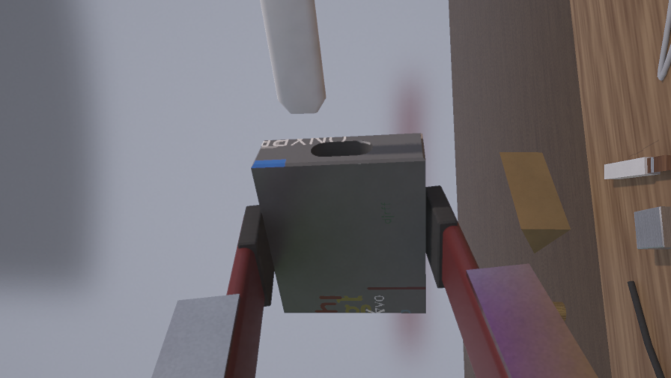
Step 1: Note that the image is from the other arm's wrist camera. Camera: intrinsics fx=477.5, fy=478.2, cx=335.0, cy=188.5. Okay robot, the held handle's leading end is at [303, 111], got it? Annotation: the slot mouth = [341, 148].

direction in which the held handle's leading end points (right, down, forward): [0.10, 0.84, 0.54]
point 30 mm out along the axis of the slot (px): [330, 50]
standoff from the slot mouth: 1.34 cm
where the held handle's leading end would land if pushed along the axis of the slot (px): [310, 152]
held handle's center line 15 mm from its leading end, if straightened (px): [296, 60]

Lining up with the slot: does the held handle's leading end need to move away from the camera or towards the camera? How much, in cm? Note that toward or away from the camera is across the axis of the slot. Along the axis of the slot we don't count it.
0.02 cm away
